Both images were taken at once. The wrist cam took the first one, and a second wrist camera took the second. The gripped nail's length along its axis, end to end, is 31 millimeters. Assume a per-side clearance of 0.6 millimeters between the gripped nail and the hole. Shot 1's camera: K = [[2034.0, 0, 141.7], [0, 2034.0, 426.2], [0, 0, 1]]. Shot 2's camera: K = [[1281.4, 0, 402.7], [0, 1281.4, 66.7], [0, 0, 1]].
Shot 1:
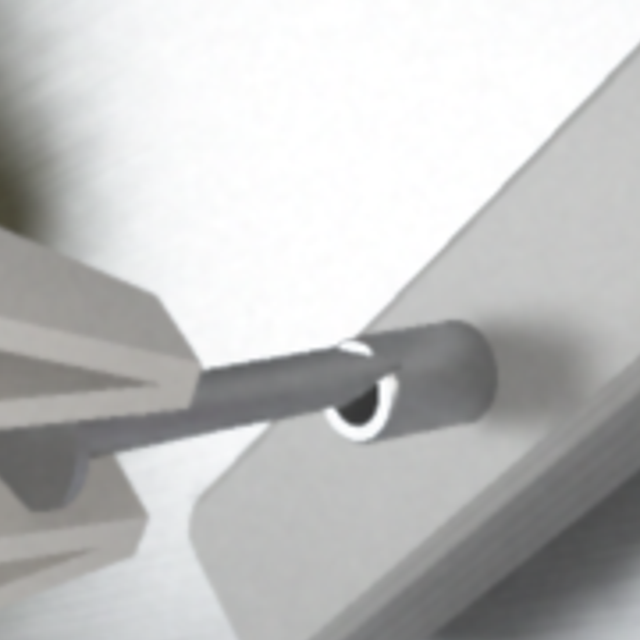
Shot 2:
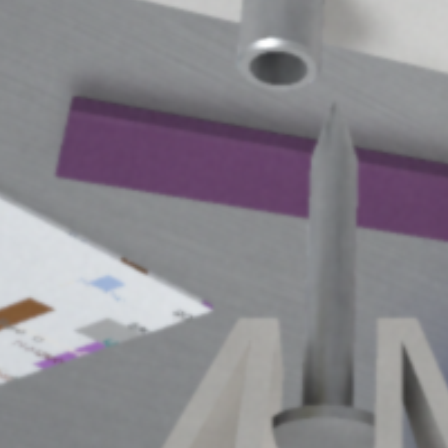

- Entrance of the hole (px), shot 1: (354, 391)
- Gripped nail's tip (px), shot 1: (398, 364)
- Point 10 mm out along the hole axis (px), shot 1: (247, 410)
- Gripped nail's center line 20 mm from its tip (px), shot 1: (175, 407)
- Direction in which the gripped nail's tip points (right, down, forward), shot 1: [0.77, -0.15, 0.62]
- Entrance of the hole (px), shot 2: (278, 68)
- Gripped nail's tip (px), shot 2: (335, 103)
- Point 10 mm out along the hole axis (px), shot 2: (271, 162)
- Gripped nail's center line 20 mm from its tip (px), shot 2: (330, 304)
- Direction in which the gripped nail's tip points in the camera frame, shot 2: [-0.01, -0.82, 0.57]
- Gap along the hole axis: 0.0013 m
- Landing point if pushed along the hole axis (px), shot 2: (336, 92)
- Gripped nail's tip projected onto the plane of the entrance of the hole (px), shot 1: (412, 361)
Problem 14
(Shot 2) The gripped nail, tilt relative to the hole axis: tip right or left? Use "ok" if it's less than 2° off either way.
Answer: ok
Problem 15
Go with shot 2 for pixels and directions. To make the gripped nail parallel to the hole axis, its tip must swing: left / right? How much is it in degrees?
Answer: 0°
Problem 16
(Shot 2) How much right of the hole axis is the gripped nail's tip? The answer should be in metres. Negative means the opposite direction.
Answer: 0.0054
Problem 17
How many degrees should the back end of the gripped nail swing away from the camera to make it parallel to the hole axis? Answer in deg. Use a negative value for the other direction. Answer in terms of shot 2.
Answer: -1
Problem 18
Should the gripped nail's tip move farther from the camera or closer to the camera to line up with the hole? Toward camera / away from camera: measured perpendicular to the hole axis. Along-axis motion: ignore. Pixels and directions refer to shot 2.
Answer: Closer
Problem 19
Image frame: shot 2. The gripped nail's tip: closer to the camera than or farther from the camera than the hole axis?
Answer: Farther
